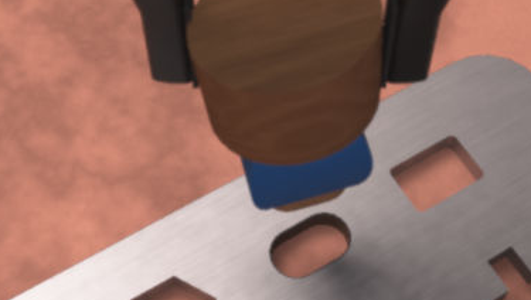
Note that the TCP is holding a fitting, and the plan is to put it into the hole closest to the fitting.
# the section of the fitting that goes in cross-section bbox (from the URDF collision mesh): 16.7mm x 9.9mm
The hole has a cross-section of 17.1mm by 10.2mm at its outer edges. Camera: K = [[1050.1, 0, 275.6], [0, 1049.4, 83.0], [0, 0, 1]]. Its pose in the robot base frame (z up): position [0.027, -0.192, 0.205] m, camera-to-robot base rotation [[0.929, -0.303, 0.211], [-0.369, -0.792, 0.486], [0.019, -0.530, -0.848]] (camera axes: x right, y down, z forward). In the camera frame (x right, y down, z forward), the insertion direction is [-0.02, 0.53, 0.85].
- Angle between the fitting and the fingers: 6°

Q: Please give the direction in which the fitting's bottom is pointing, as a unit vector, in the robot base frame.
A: [0.11, 0.02, -0.99]
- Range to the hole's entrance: 21.7 cm
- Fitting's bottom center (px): [304, 184]

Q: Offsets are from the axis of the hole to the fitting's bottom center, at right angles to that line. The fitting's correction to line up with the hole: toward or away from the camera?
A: Toward

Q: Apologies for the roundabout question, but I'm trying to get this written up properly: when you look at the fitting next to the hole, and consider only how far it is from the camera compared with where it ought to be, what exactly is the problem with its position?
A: It's too far from the camera
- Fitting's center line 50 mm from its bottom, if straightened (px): [319, 32]
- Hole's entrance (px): [310, 244]

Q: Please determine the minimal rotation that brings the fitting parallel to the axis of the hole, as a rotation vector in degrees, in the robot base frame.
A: [-1, 6, 0]
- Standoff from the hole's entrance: 21.8 mm

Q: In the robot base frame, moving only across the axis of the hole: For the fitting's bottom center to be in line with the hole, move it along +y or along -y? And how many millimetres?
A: -y, 3.4 mm

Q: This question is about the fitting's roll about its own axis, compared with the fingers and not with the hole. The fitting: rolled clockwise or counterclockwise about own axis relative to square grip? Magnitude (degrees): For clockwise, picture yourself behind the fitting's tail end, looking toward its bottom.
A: Counterclockwise, 15°

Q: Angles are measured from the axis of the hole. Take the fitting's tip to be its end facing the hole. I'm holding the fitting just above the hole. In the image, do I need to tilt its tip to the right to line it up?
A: No

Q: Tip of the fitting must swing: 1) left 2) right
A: 1

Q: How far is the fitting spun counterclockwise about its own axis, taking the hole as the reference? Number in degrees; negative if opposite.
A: -17

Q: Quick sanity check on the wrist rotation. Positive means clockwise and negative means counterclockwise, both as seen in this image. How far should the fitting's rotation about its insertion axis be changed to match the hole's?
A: -17°
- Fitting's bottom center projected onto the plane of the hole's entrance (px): [300, 231]
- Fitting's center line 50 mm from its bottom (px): [287, 47]

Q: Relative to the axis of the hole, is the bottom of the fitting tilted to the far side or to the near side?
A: Far side

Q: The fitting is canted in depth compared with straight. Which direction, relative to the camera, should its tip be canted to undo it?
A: Toward the camera

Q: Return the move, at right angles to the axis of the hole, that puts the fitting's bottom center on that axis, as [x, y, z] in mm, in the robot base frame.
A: [0.9, -3.4, 0.0]
